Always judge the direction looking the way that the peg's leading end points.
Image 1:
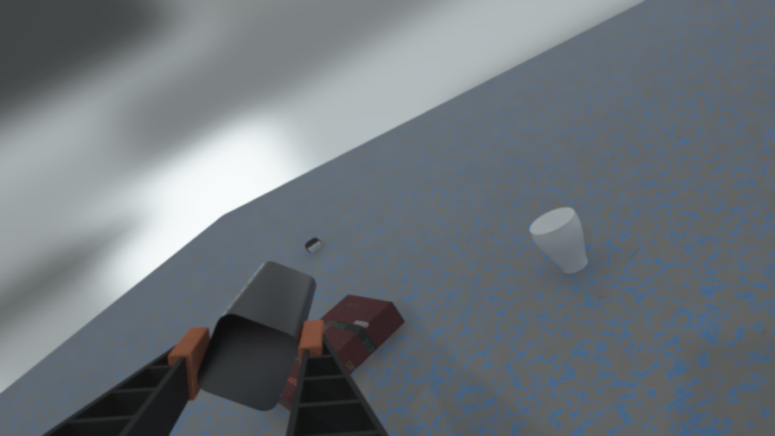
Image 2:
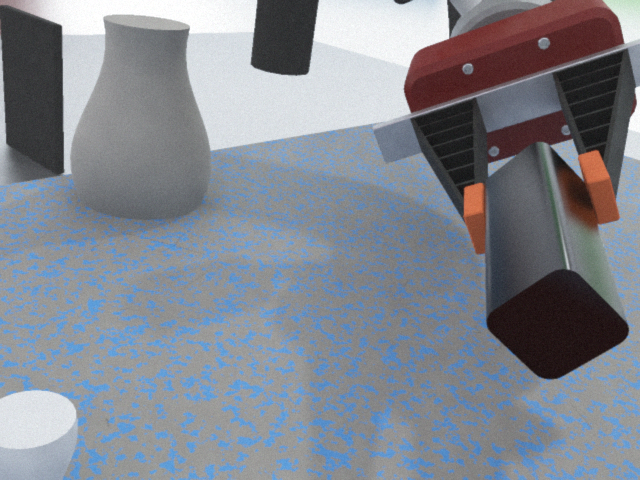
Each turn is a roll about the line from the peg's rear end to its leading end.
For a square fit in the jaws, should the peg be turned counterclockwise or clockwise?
counterclockwise

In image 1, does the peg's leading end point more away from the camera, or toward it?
away

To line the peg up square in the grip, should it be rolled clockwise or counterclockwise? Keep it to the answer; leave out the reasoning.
counterclockwise
